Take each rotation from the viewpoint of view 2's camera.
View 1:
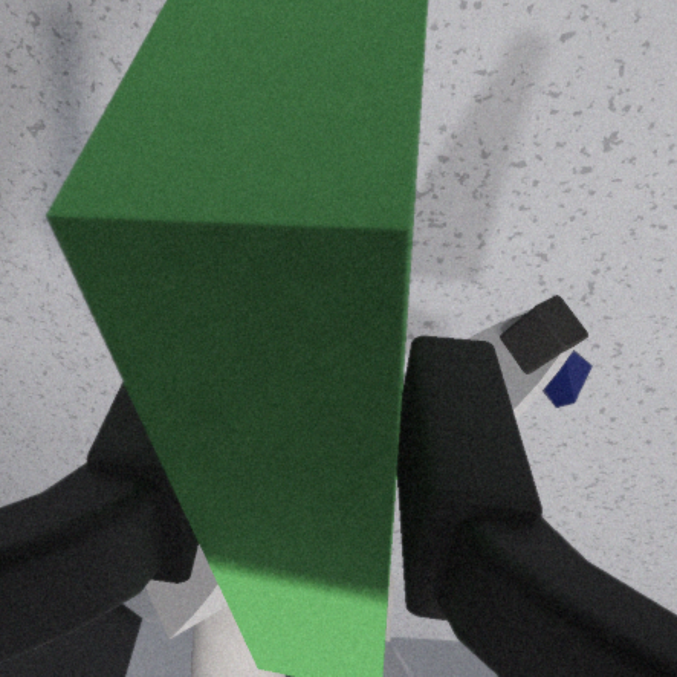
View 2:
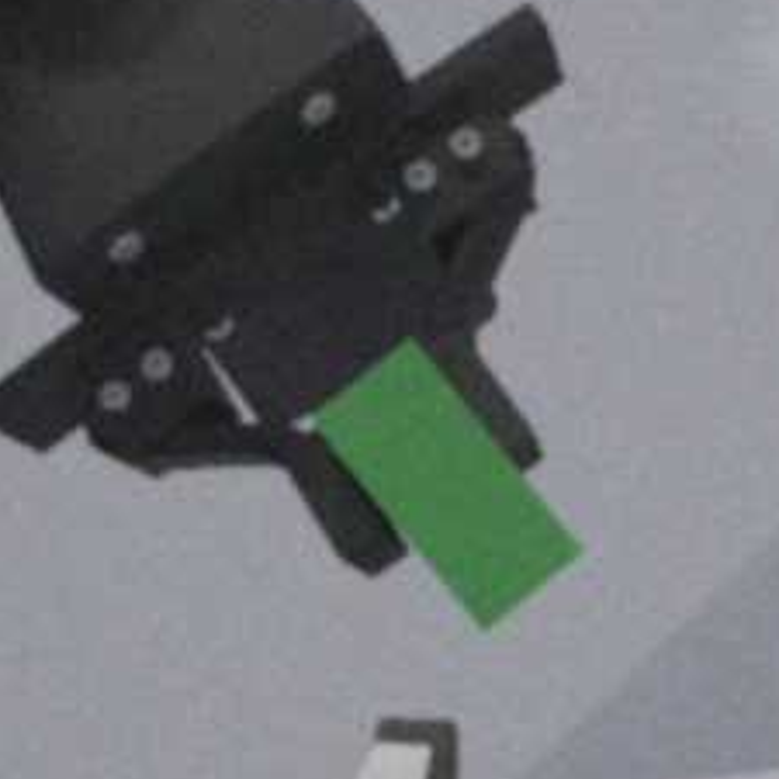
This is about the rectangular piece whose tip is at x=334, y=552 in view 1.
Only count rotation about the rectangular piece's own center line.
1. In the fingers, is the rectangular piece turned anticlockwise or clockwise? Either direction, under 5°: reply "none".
none
